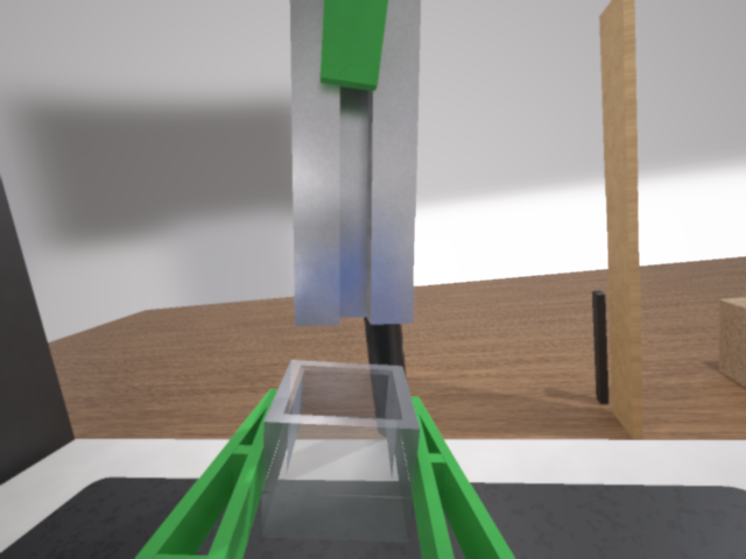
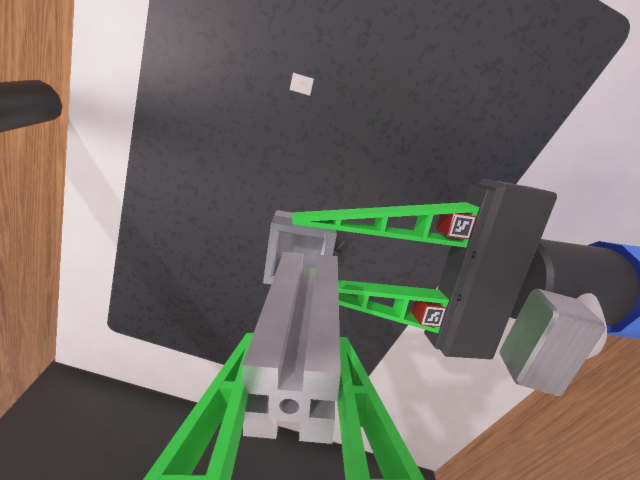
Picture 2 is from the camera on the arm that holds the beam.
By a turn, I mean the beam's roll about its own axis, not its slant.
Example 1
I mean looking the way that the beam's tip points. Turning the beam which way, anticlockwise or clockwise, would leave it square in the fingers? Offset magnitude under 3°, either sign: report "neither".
neither
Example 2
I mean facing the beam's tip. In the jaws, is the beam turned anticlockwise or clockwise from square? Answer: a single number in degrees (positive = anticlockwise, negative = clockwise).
0
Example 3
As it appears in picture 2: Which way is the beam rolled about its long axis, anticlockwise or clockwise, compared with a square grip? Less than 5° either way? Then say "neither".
neither
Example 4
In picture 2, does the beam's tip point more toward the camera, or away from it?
Away
